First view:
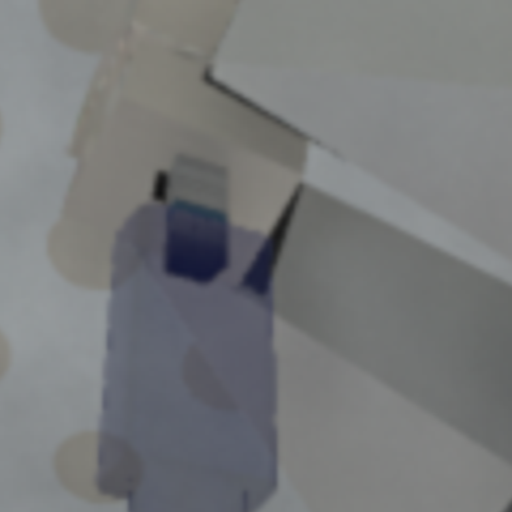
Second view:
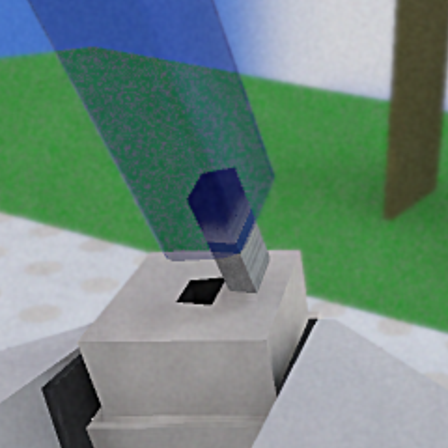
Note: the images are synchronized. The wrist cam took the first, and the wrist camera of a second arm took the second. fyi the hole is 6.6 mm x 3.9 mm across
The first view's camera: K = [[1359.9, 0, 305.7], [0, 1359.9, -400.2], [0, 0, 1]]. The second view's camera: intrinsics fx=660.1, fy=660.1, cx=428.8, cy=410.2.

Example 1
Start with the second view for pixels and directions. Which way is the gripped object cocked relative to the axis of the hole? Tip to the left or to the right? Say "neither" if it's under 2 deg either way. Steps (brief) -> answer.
Tip at [250, 277]
20 mm back along its center line: [166, 84]
If it were straight, that would be at [209, 65]
The difference has a component of 46.6 px to the left
At about 12.35 px/mm, that's 46.6 / 12.35 = 3.8 mm
Its back end leans asin(3.8 / 20) = 11° that way, so its tip points to the right
Answer: Right
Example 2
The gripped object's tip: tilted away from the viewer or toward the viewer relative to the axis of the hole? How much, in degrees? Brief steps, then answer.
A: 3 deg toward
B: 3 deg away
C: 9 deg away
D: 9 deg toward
If it were straight, the gripped object would be seen about 65° from end-on
It's seen about 56° from end-on
Its back end leans 65 - 56 = 9° toward the viewer, so its tip points away from the viewer
Answer: C
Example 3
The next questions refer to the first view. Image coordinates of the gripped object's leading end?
[194, 168]
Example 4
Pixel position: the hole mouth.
[179, 194]
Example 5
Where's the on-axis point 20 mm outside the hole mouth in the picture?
[138, 364]
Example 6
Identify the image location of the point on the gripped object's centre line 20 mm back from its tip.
[190, 369]
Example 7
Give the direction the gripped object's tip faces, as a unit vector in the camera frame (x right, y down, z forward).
[-0.05, -0.54, 0.84]
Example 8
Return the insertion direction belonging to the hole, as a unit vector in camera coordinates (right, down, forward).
[0.10, -0.36, 0.93]
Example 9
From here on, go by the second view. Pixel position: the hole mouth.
[201, 290]
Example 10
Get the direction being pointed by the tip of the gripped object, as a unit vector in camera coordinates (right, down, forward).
[0.14, 0.64, 0.76]
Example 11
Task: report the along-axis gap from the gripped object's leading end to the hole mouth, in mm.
1.4
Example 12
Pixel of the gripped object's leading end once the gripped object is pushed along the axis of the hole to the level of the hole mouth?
[252, 289]
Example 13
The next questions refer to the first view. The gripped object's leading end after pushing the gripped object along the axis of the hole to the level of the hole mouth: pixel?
[197, 158]
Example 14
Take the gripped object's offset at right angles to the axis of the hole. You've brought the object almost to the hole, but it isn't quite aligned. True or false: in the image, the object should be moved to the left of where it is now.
True
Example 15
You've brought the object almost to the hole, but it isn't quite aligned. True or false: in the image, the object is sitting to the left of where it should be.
False
